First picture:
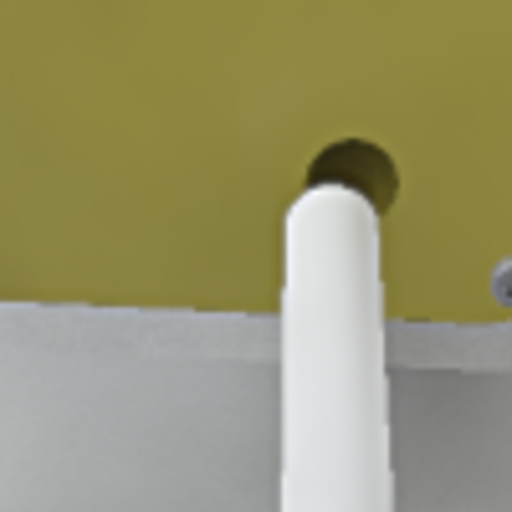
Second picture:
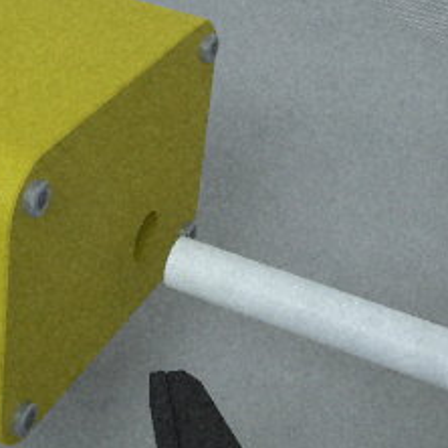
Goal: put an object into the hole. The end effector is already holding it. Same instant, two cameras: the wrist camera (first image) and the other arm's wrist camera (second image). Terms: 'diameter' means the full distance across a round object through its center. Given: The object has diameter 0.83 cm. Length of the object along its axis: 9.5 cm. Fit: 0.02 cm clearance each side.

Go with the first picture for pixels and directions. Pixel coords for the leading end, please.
(331, 230)

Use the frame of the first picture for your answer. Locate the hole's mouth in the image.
(351, 184)

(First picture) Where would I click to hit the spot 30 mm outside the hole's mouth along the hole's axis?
(358, 370)

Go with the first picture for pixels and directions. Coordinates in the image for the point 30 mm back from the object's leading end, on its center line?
(335, 427)

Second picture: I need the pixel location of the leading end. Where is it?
(175, 261)

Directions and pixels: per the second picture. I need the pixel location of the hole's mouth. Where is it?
(145, 236)

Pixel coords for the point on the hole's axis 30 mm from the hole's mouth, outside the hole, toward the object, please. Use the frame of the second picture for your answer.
(323, 300)

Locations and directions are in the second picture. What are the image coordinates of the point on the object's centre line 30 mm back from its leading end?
(358, 327)

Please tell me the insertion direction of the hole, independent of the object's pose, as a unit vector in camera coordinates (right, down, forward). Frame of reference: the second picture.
[-0.88, -0.25, 0.40]

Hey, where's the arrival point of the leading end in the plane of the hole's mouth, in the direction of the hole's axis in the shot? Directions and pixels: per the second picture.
(140, 248)

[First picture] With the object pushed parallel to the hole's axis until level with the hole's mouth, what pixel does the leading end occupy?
(331, 195)

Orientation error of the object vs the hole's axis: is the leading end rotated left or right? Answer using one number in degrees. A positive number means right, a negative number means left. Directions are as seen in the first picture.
0
